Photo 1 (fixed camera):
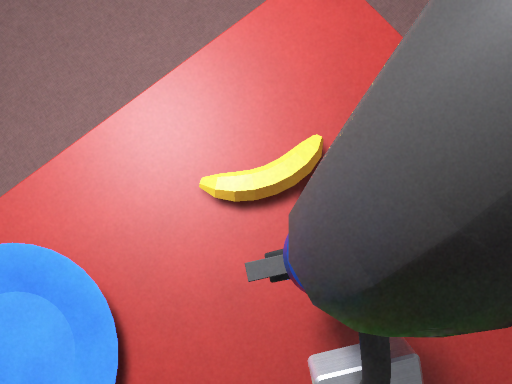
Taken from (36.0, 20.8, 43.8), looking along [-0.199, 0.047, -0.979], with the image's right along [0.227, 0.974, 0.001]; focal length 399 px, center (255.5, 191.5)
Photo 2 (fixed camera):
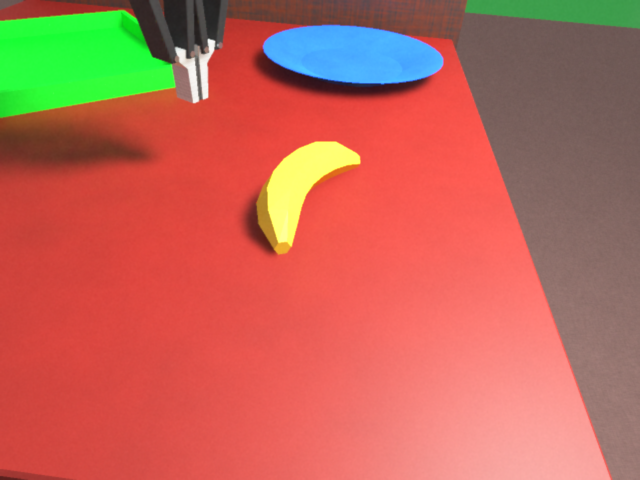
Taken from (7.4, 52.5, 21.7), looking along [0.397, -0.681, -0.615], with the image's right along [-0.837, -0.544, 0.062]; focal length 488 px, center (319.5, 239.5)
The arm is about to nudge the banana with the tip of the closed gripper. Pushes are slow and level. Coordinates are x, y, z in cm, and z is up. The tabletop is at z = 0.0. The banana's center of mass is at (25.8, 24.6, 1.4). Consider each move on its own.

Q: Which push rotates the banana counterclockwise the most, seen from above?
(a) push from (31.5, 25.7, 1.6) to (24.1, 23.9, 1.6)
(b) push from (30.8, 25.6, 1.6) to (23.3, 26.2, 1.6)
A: (b)
